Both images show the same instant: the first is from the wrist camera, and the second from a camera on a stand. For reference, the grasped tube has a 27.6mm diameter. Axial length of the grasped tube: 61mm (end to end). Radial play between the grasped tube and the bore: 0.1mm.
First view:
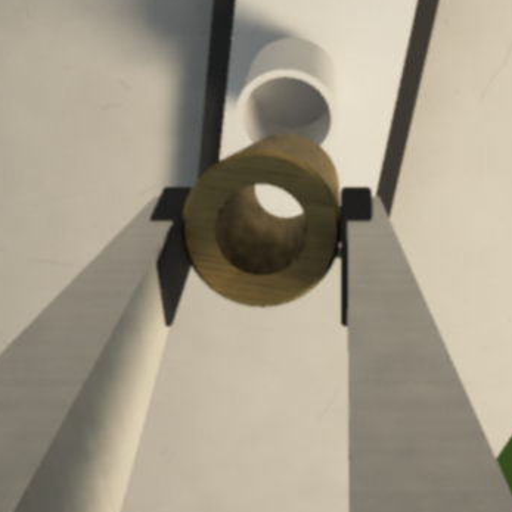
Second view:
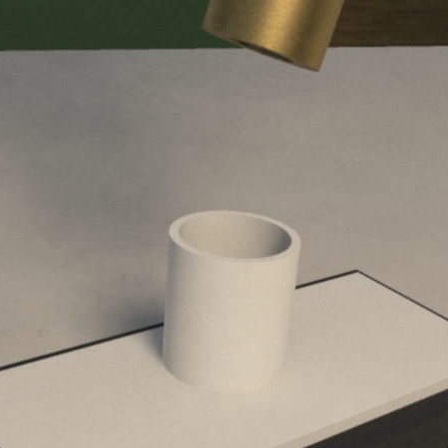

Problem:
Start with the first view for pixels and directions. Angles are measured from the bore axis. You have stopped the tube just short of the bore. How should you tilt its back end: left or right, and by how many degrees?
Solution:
Right, 3°
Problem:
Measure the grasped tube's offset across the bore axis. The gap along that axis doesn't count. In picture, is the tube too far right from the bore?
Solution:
Yes
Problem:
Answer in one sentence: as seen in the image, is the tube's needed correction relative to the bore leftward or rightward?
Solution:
Its needed correction is leftward.
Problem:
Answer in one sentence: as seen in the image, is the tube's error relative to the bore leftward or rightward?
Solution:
Its error is rightward.
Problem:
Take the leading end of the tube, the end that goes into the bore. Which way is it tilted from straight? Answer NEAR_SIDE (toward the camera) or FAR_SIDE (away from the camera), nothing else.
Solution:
FAR_SIDE
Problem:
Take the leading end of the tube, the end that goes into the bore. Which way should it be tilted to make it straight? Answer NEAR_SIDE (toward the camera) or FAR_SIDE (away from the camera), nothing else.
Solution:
NEAR_SIDE
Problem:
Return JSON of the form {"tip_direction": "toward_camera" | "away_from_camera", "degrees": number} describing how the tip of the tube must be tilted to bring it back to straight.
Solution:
{"tip_direction": "toward_camera", "degrees": 20}
